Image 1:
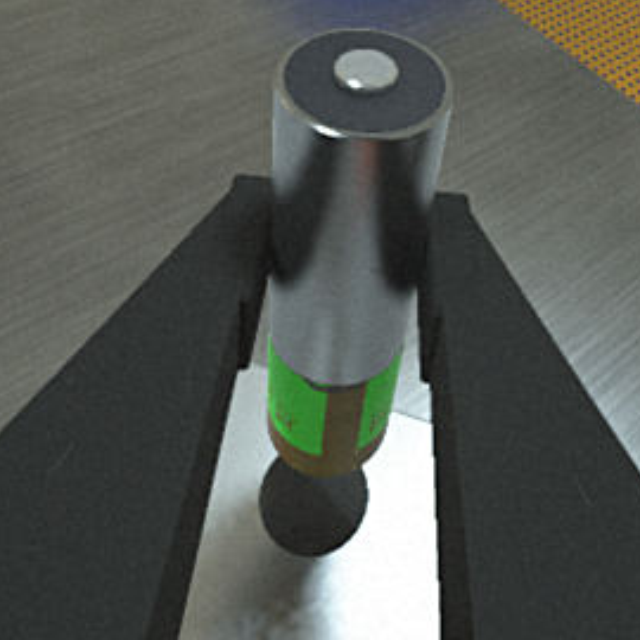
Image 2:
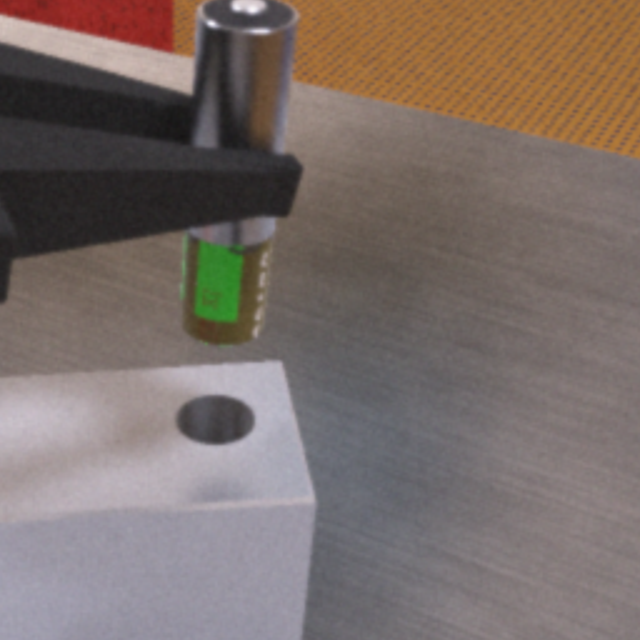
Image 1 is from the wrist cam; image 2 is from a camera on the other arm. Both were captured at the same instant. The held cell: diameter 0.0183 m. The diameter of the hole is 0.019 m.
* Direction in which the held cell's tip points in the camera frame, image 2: [-0.03, 0.71, 0.70]
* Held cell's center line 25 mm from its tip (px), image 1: [339, 315]
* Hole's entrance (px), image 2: [215, 419]
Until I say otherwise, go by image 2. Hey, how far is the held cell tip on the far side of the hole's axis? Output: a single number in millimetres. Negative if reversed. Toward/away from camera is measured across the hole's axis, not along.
-0.6
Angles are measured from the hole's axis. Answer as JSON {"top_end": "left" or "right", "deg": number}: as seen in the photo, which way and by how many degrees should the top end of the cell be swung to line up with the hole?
{"top_end": "left", "deg": 3}
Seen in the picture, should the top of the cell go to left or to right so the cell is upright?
left
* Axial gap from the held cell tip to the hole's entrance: 27.3 mm
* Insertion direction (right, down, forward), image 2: [0.02, 0.70, 0.71]
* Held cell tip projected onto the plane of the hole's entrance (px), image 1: [320, 491]
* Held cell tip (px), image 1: [328, 416]
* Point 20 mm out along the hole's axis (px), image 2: [216, 349]
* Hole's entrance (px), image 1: [314, 494]
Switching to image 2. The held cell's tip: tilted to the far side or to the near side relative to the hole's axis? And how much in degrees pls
1° to the near side
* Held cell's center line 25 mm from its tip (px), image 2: [230, 218]
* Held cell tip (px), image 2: [221, 323]
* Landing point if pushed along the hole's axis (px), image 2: [219, 420]
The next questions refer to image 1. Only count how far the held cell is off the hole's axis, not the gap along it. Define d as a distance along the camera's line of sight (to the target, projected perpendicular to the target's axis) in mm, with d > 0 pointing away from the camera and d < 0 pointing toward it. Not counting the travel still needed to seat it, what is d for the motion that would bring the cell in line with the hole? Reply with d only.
-0.7
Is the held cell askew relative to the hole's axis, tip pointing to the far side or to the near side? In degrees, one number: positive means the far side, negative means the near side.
-3
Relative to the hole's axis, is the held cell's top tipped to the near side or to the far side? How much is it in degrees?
3° to the far side
